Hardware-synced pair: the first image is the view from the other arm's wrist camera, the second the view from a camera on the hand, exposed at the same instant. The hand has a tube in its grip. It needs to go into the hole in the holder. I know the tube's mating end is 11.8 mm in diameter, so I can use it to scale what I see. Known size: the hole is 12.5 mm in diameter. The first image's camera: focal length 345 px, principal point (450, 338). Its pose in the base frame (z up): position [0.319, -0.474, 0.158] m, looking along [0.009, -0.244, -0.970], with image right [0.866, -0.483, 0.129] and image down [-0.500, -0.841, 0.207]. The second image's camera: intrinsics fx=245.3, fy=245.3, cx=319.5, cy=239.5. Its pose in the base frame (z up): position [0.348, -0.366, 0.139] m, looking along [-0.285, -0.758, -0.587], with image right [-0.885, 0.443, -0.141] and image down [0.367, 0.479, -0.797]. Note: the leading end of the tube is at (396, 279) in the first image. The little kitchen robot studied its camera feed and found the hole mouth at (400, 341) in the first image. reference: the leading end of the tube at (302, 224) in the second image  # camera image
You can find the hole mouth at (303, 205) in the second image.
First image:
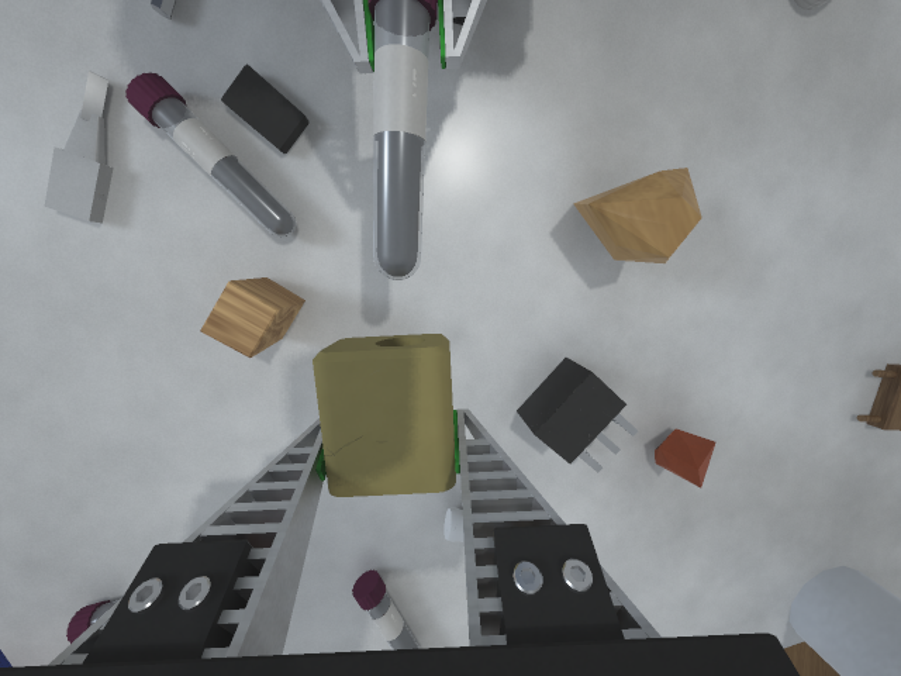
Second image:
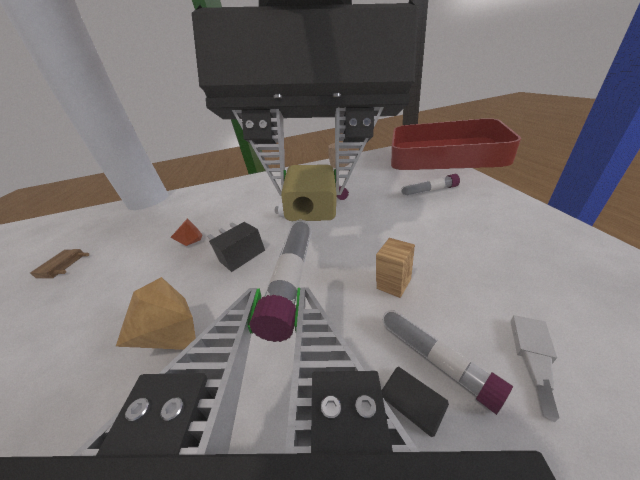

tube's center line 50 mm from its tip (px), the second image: (281, 294)
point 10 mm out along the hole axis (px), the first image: (397, 301)
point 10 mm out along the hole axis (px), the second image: (302, 215)
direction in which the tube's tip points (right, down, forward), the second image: [0.10, -0.58, 0.81]
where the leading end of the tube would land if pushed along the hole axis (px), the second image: (303, 210)

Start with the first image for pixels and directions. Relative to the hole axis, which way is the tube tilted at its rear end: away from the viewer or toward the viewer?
toward
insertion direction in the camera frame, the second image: [-0.01, -0.62, 0.78]

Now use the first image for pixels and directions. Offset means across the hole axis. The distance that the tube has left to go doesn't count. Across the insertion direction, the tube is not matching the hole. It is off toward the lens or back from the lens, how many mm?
Back from the lens, 2.9 mm.

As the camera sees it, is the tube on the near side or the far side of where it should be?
the far side

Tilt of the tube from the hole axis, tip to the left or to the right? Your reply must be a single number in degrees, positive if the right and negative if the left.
-6

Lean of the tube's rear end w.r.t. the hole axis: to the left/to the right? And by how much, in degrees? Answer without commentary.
right, 6°
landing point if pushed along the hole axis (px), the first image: (401, 339)

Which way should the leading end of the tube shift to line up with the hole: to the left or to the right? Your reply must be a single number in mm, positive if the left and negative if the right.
0.3
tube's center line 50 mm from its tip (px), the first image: (401, 50)

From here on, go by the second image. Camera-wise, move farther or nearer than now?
Nearer
